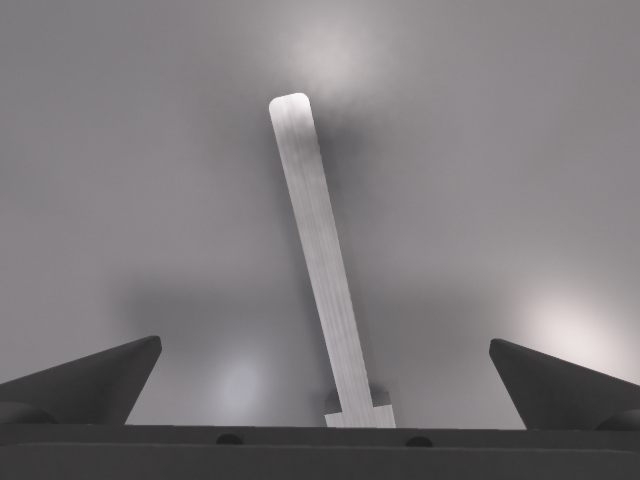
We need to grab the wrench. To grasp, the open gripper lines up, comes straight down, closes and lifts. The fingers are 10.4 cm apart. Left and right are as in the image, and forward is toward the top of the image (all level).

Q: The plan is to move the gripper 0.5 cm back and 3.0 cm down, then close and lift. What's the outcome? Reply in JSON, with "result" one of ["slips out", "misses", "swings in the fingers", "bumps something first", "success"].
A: {"result": "misses"}

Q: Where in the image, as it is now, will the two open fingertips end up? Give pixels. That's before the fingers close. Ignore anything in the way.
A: [194, 308] and [455, 310]

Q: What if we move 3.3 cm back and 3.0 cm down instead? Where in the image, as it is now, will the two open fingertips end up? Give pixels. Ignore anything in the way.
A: [201, 367] and [448, 369]

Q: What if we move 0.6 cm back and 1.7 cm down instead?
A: [182, 329] and [468, 332]
